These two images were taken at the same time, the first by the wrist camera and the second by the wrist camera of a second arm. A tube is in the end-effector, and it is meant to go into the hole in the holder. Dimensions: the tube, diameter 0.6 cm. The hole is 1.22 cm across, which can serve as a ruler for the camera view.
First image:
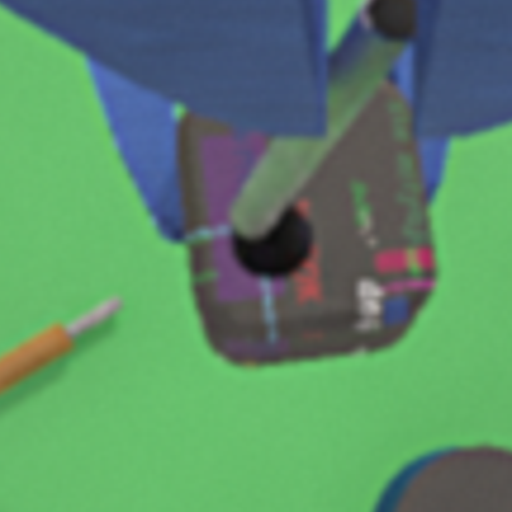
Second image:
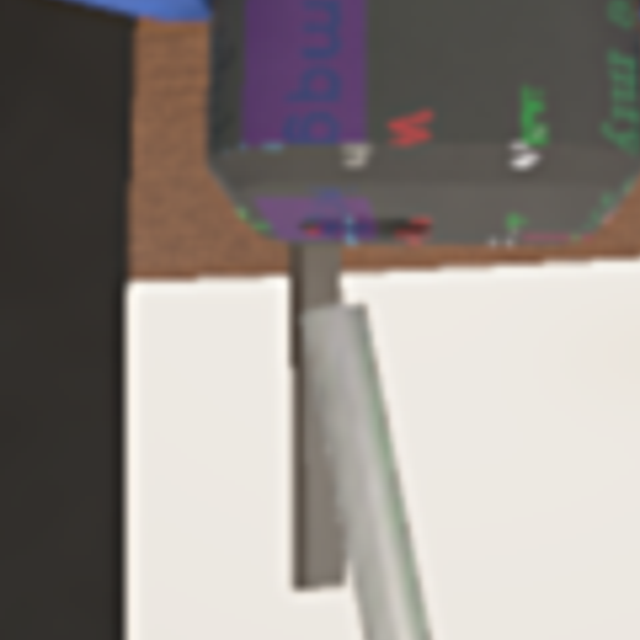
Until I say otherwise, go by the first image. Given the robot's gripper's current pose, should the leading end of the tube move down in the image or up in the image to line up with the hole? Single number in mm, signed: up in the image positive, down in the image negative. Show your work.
Tip at [251, 216], hole at [271, 239]
Gap along the axis ≈ 7.7 mm
Pushed straight in, it lands at [251, 228]
Its miss has a component of 10.2 px up in the image
Scale that way ≈ 6.71 px/mm
Offset = 10.2 / 6.71 = 1.5 mm
So: -1.5
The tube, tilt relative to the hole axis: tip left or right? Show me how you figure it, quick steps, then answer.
Tip at [251, 216]
50 mm back along its center line: [338, 91]
If it were straight, that would be at [247, 100]
The difference has a component of 90.9 px right
At about 9.57 px/mm, that's 90.9 / 9.57 = 9.5 mm
Its tail end leans asin(9.5 / 50) = 11° that way, so its tip points left
So: Left
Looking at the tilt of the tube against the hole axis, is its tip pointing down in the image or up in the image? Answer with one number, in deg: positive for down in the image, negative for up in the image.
+2
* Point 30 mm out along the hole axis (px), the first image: [272, 184]
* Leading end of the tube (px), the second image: [333, 309]
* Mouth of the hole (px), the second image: [365, 227]
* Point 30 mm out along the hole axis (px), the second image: [363, 559]
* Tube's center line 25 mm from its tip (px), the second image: [387, 585]
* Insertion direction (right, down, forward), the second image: [0.00, -0.97, 0.23]
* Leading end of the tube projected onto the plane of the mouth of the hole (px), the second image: [334, 224]
